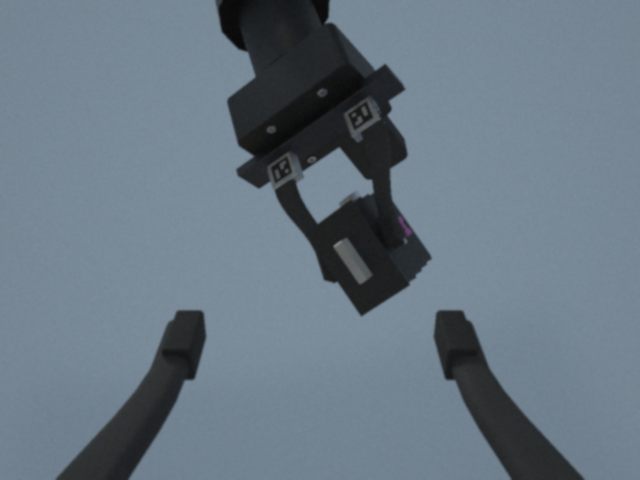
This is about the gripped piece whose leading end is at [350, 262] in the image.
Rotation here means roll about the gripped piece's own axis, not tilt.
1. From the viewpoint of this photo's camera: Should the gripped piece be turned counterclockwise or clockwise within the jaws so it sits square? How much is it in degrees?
Clockwise, 4°
